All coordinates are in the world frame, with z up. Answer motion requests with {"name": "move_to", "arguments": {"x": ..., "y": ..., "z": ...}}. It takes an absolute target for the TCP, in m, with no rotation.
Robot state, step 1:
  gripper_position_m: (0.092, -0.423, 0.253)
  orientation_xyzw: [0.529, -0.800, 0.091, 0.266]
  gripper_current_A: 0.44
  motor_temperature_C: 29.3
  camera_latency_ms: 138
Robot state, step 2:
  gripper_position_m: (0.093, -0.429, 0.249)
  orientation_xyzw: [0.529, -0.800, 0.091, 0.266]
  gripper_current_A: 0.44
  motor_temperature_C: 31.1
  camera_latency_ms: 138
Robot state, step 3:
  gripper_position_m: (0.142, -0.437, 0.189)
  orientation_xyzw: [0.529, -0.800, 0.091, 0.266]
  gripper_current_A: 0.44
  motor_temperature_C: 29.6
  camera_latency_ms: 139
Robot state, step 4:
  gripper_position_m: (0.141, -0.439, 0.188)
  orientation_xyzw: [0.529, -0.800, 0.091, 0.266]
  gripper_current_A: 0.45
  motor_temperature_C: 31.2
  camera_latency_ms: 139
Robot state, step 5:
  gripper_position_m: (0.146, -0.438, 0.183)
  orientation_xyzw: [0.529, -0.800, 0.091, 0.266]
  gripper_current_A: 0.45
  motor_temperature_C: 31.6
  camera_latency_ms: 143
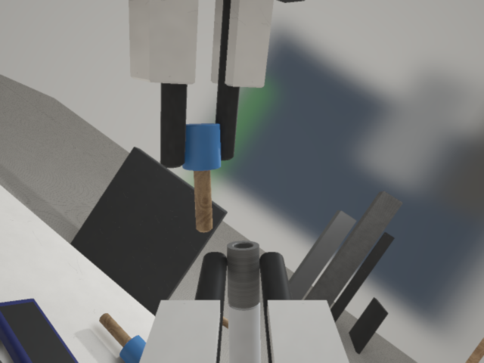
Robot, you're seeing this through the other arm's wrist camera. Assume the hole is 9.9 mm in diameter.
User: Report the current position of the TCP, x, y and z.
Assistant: (0.146, -0.438, 0.183)
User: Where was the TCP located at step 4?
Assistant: (0.141, -0.439, 0.188)
